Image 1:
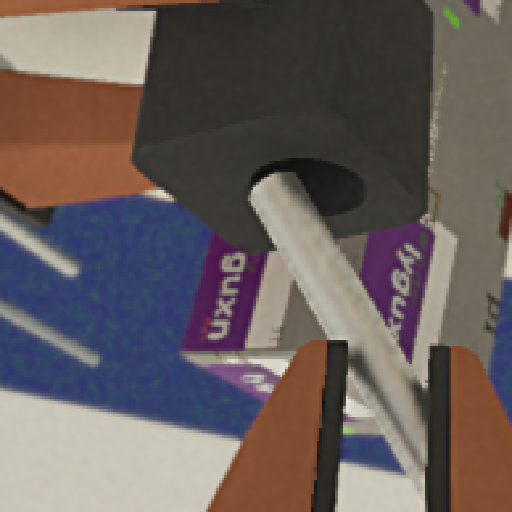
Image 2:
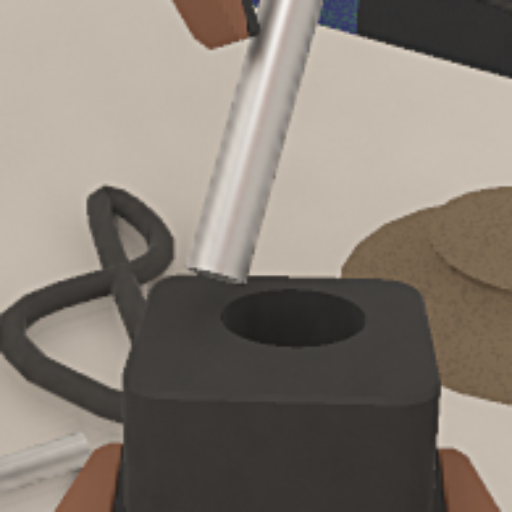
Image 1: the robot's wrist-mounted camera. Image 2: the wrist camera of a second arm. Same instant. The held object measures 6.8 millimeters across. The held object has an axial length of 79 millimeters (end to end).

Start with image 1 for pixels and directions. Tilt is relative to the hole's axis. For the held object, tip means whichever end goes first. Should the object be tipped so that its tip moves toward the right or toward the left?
Its tip should move toward the right.

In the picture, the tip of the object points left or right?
left

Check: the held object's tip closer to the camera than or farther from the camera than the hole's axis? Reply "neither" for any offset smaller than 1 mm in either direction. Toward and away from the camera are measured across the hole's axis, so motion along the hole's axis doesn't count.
Closer

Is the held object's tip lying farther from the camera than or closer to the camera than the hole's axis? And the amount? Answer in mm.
Closer, 7.3 mm
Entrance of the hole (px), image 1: (308, 188)
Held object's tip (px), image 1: (273, 188)
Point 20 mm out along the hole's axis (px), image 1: (296, 323)
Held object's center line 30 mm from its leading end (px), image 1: (385, 379)
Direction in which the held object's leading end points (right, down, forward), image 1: [-0.50, -0.76, 0.42]
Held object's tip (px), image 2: (215, 276)
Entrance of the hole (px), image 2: (293, 316)
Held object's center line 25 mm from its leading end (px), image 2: (275, 61)
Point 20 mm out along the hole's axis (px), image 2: (298, 141)
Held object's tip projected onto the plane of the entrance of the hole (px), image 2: (215, 314)
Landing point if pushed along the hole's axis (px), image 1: (276, 158)
